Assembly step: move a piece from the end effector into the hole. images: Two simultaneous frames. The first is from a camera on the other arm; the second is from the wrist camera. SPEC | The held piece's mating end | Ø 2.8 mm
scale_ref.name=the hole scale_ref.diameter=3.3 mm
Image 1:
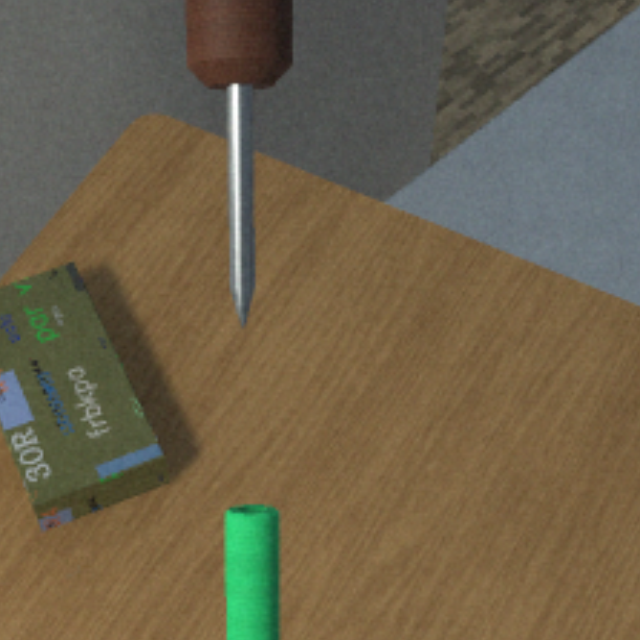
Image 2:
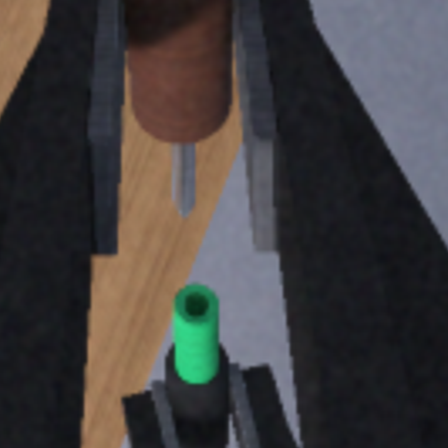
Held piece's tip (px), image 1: [243, 327]
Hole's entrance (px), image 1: [251, 509]
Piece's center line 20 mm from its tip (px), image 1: [240, 130]
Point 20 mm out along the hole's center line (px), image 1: [249, 324]
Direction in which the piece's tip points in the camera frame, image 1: [0.02, 0.96, 0.27]
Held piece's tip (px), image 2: [184, 217]
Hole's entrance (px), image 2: [196, 304]
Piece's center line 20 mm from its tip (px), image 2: [182, 130]
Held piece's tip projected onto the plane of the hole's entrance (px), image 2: [186, 290]
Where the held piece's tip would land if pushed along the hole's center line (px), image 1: [245, 505]

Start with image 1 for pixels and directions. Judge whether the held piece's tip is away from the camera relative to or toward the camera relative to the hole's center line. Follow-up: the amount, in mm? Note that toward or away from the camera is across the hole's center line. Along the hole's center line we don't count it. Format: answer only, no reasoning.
2.2 mm away

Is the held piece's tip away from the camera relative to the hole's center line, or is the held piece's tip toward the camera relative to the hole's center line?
Away
